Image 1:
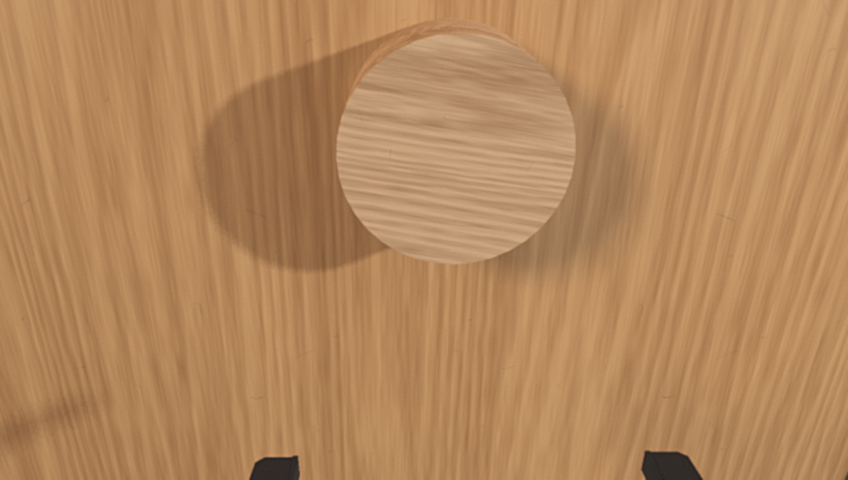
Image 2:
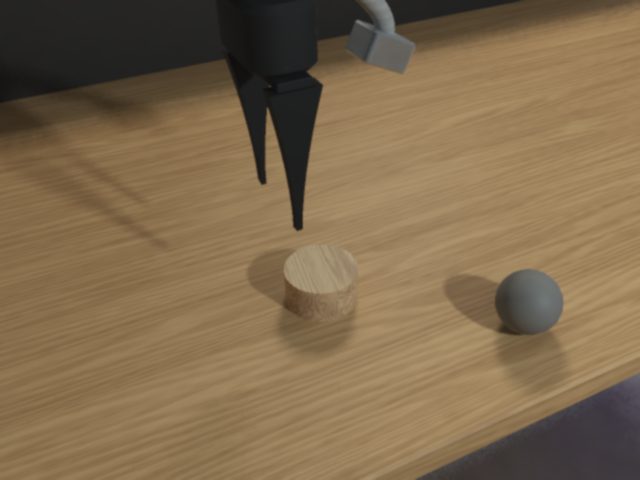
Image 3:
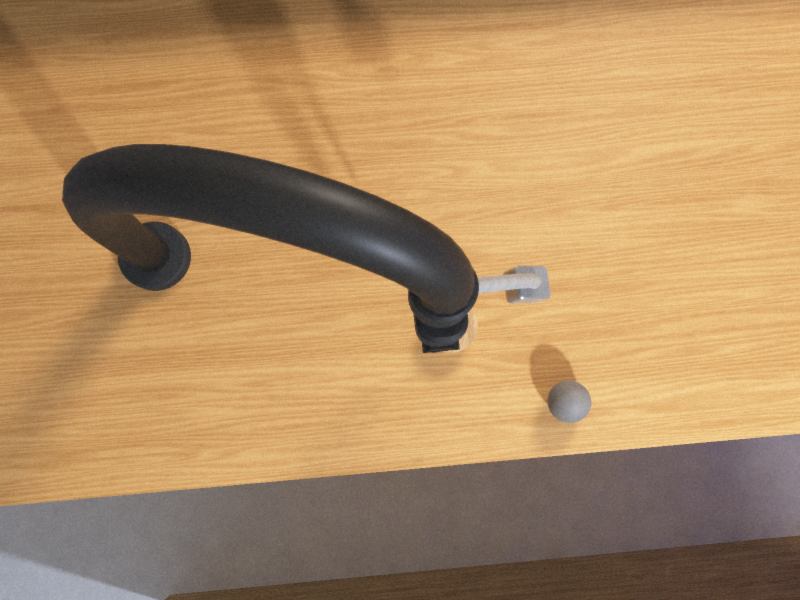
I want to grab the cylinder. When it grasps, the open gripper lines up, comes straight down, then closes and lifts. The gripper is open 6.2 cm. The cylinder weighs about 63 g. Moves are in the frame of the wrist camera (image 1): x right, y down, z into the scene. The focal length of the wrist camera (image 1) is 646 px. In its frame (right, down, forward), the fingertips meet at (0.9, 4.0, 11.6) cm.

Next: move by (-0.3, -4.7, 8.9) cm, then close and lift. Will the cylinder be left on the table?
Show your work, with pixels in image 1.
Open fingertips: (344, 217) and (538, 217)
Their height above the table: 0.8 cm
Way in: clear.
The fingers overlap it by 2.5 cm from their tips.
They only catch its edge, so the first finger pushes it aside.
Answer: Yes.

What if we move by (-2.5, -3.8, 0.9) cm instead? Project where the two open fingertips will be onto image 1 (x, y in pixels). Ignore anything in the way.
(180, 249) and (501, 247)
